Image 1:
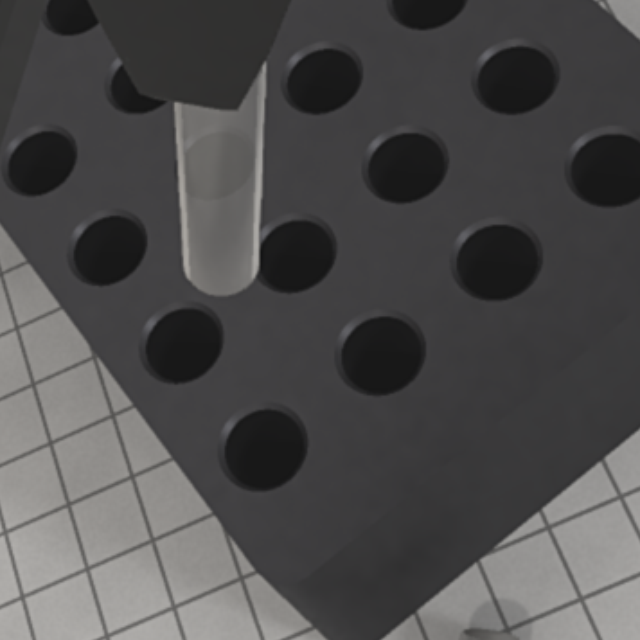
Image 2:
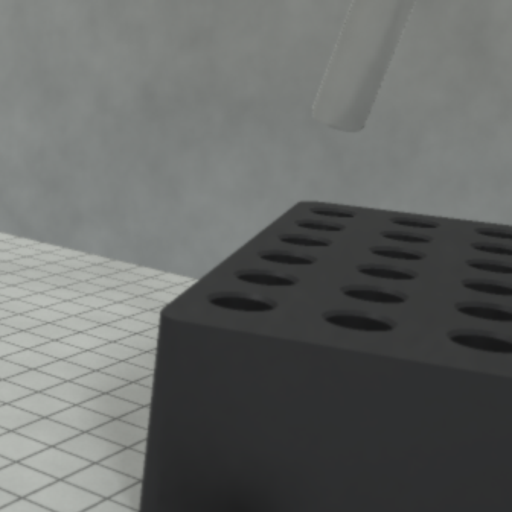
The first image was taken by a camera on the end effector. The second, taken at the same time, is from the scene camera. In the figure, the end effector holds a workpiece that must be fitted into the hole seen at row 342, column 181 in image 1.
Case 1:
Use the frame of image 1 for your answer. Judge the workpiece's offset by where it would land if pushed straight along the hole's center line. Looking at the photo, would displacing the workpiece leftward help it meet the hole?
Yes

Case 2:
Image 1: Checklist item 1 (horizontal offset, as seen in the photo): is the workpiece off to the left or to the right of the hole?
Right

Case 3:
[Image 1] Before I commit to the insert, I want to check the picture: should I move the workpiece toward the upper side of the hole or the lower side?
Move it toward the upper side in the picture.

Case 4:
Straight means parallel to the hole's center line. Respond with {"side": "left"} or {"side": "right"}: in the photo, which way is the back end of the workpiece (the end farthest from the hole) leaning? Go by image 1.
{"side": "right"}

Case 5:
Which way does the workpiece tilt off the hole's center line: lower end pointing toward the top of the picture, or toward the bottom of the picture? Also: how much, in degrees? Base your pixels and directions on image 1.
0.1° down

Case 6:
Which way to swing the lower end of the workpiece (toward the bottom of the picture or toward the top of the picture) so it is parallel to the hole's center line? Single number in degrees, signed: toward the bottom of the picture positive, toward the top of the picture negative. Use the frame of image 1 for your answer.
-0.1
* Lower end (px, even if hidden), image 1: x=221, y=264
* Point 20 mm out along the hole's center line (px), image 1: x=140, y=292
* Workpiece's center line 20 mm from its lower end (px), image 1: x=220, y=197
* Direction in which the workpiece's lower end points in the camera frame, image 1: [0.01, 0.47, 0.88]
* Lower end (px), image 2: x=336, y=121
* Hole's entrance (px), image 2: x=266, y=277
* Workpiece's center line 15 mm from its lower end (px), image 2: x=367, y=43
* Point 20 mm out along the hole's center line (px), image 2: x=280, y=186
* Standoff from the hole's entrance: 35 mm
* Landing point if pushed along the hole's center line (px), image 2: x=306, y=299
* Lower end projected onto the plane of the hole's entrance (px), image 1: x=285, y=357
